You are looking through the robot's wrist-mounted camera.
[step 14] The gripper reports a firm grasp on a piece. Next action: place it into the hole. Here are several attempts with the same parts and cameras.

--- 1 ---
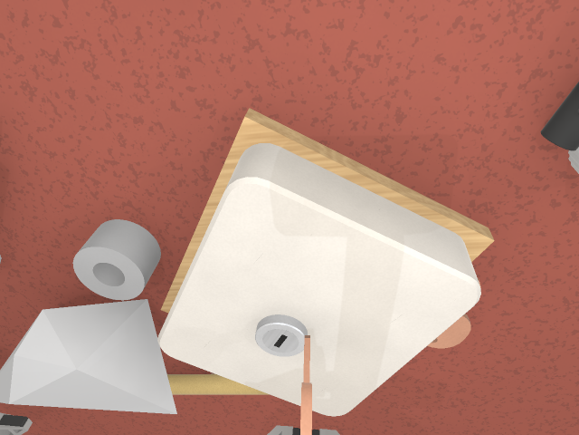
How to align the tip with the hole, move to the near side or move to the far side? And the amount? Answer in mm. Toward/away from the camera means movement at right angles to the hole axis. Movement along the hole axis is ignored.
7.6 mm to the far side

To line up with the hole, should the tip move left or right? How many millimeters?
9.2 mm left

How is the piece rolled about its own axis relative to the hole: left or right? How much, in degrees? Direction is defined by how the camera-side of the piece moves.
26° left

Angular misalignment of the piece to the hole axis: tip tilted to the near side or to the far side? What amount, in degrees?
2° to the near side

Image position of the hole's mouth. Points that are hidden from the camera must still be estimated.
[280, 341]

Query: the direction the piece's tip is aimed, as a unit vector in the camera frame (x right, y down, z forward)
[0.05, -0.61, 0.79]

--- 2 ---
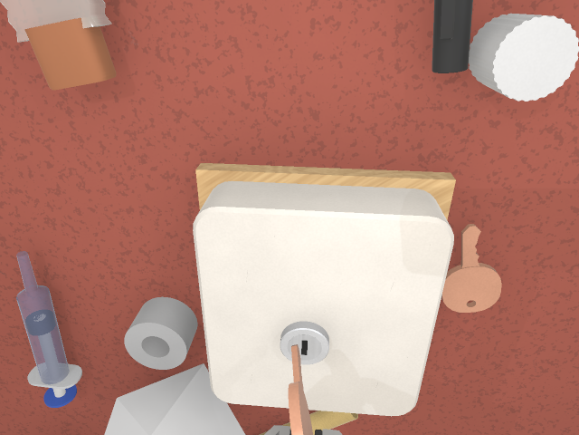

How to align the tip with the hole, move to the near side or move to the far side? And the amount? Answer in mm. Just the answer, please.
9.2 mm to the far side

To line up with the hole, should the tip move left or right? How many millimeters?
3.3 mm right

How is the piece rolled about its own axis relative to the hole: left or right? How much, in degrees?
13° left

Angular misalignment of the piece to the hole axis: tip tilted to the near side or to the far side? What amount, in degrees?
0°

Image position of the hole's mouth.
[304, 347]

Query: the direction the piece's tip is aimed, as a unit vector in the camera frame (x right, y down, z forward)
[-0.05, -0.47, 0.88]
